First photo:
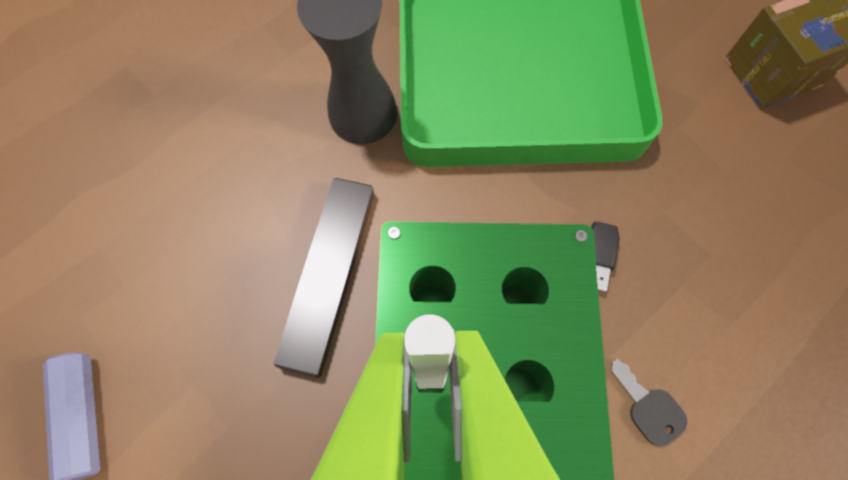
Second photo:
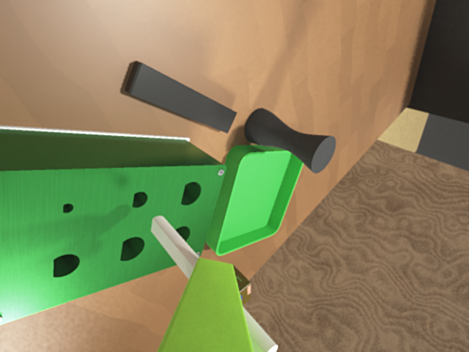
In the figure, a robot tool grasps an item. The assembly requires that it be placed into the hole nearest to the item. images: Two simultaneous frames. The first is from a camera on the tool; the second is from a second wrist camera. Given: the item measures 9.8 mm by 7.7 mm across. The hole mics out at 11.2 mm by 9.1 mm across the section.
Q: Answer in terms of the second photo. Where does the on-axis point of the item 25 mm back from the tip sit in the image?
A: x=180, y=252
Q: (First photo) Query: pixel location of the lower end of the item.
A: x=430, y=379
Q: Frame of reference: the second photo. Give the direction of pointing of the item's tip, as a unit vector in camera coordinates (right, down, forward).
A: [-0.64, -0.44, 0.63]
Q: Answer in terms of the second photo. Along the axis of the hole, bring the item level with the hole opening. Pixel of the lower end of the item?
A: x=137, y=200
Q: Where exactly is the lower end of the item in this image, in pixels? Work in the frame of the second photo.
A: x=156, y=223
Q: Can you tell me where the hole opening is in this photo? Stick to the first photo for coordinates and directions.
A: x=430, y=383
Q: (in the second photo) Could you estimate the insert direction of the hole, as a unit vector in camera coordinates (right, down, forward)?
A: [-0.64, -0.44, 0.63]
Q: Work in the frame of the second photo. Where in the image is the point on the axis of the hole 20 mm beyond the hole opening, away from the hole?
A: x=153, y=217
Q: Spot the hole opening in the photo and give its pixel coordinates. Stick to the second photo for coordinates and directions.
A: x=138, y=199
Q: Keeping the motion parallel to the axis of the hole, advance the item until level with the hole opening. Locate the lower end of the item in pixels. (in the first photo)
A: x=430, y=385
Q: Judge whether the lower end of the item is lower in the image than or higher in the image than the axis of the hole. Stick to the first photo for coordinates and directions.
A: lower
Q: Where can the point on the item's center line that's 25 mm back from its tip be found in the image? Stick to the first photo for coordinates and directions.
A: x=430, y=371
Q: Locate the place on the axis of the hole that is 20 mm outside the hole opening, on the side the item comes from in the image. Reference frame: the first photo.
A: x=430, y=378
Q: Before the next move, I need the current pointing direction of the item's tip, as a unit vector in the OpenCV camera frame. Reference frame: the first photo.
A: [0.01, 0.33, 0.94]
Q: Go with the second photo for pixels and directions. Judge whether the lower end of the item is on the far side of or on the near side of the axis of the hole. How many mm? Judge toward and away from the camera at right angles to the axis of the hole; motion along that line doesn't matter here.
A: 0.6 mm to the near side
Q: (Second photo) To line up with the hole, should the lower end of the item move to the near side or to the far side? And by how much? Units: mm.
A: 0.6 mm to the far side
